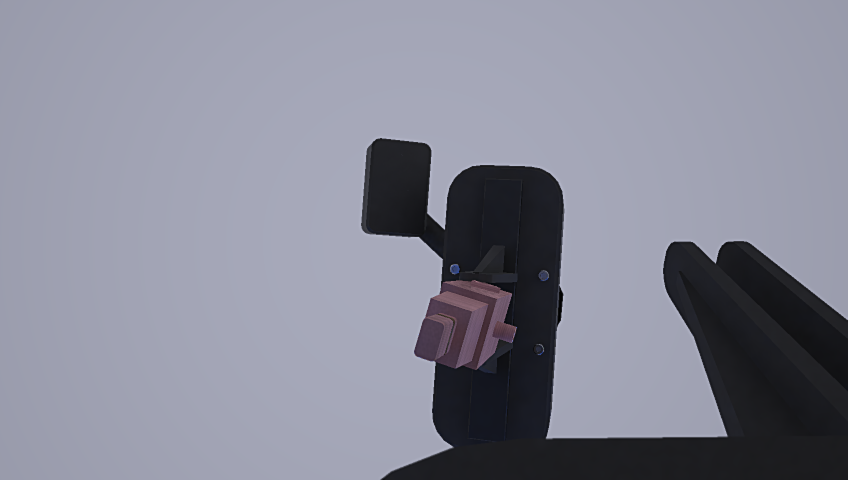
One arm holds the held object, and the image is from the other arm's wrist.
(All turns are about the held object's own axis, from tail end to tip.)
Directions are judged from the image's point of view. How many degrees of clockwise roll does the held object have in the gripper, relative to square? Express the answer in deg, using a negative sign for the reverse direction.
13
